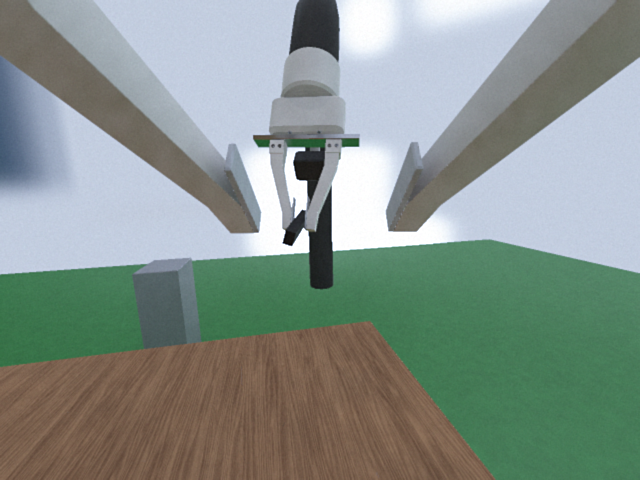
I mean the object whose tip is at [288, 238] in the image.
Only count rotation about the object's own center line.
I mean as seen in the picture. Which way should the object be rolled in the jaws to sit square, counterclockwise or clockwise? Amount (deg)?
17° counterclockwise
